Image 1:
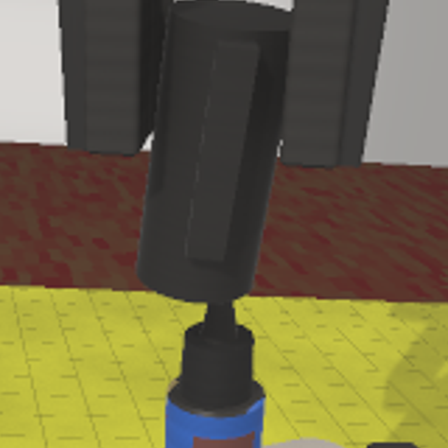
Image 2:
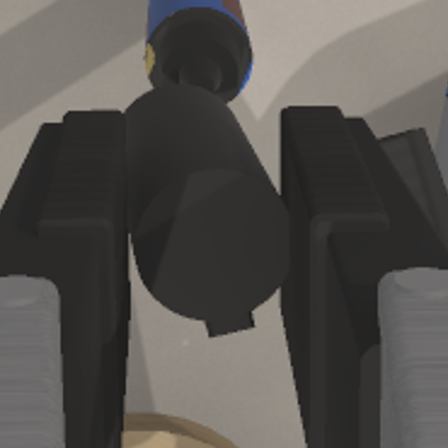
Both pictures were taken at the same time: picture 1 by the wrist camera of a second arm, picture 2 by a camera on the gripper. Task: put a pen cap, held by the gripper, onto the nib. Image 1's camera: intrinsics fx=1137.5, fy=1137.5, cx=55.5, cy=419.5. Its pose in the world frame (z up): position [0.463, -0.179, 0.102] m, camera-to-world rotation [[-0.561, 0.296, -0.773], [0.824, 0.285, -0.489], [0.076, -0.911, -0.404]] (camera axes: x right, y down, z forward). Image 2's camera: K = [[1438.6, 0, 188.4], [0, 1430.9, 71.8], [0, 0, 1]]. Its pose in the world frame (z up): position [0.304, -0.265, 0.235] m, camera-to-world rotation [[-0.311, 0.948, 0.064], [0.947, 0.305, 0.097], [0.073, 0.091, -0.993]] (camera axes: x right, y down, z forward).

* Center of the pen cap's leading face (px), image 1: x=193, y=278
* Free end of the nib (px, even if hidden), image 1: x=221, y=297
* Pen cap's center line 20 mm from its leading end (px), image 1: x=216, y=138
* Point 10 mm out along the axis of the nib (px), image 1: x=225, y=233
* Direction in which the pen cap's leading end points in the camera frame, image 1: [-0.08, 0.84, 0.54]
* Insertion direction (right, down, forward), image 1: [0.02, 0.86, 0.52]
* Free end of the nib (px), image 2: x=201, y=88
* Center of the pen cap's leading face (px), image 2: x=176, y=146
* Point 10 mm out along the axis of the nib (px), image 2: x=203, y=108
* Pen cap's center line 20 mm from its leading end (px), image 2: x=196, y=197
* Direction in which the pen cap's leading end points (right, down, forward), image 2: [-0.12, -0.23, 0.97]
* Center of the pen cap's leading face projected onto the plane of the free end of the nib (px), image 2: x=176, y=134
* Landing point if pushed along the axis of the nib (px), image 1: x=192, y=313
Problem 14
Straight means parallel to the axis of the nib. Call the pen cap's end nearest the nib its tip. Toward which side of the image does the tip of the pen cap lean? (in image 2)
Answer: Left
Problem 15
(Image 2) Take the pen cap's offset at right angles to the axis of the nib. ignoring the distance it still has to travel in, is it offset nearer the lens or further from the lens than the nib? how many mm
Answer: further from the lens, 6.0 mm
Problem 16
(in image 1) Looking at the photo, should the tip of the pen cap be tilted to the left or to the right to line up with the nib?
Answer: To the right.
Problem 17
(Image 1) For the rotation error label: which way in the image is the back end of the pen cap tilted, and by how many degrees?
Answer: Right, 5.9°
